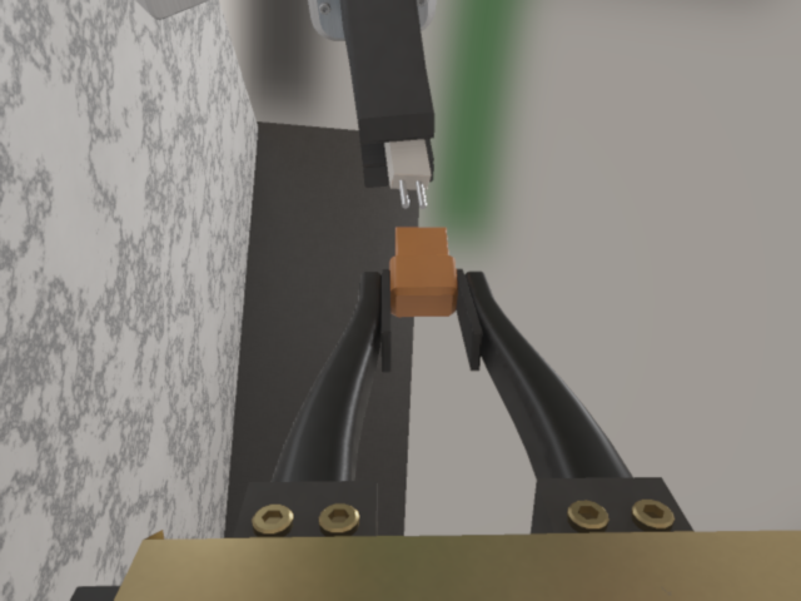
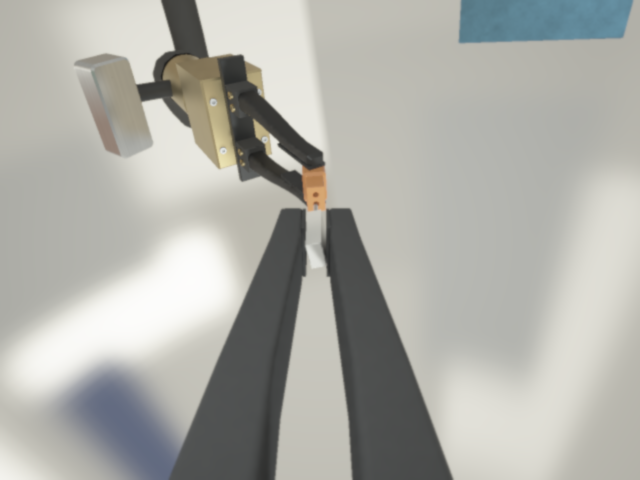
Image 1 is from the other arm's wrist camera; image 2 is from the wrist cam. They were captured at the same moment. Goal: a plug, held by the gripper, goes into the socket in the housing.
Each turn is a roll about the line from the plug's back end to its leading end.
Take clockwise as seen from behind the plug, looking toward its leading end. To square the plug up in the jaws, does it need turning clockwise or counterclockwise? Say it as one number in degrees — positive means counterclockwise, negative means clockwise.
-12

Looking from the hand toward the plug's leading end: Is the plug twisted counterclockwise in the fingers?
yes

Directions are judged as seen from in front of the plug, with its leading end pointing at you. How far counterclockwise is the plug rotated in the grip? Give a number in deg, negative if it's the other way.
-12
